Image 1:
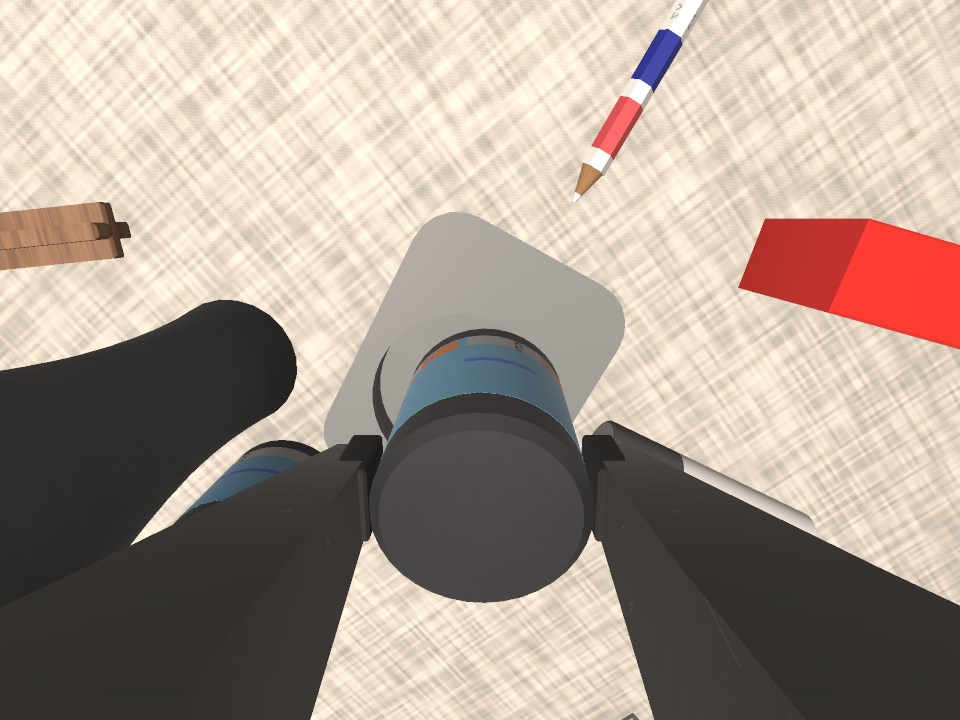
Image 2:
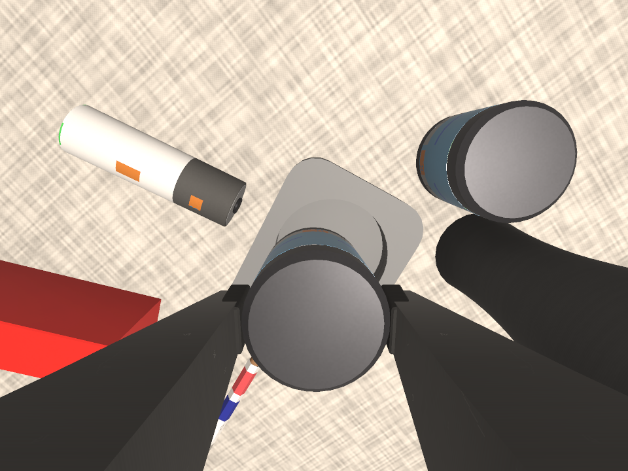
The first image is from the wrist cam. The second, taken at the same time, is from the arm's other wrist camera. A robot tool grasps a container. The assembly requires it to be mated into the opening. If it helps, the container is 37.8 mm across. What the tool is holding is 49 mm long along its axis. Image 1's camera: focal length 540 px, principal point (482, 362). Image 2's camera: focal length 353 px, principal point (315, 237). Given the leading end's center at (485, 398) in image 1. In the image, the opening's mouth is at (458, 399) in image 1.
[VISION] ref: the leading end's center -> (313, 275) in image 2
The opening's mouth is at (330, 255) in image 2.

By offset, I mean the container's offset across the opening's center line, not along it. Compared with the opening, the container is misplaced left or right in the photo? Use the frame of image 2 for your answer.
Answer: Left
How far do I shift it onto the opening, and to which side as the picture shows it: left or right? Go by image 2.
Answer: 7 mm to the right
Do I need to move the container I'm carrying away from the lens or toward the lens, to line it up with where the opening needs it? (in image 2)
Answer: I need to move it toward the lens.
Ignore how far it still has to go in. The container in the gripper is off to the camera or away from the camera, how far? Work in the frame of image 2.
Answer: Away from the camera, 4 mm.
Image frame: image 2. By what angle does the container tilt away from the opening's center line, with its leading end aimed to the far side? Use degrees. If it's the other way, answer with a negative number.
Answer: 5
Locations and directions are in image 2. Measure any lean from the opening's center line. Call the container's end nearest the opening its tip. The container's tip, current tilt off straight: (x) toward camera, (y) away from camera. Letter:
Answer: y
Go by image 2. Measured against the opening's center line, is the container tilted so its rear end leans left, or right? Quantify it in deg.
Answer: right, 2 degrees
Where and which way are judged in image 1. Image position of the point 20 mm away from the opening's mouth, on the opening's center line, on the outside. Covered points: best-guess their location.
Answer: (455, 427)
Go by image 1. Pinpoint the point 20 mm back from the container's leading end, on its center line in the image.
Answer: (484, 437)
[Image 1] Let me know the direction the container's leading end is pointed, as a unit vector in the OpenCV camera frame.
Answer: [0.02, -0.35, 0.94]
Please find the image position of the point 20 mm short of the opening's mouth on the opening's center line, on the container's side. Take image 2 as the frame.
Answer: (333, 271)
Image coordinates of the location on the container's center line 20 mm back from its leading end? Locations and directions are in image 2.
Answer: (314, 290)
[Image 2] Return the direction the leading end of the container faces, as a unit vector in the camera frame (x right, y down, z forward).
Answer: [-0.02, -0.15, 0.99]
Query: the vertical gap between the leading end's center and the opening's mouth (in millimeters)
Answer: 12 mm
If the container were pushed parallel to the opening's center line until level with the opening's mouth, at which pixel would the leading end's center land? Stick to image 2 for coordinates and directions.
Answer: (313, 265)
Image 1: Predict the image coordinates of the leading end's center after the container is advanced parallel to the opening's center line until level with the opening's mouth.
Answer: (485, 384)
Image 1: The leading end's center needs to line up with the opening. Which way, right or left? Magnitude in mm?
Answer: left, 7 mm
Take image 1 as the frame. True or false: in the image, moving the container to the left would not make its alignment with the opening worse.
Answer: True
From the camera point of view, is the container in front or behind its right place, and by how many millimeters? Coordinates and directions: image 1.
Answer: In front, 5 mm
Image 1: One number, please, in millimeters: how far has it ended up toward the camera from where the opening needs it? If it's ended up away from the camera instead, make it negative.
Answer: +5 mm
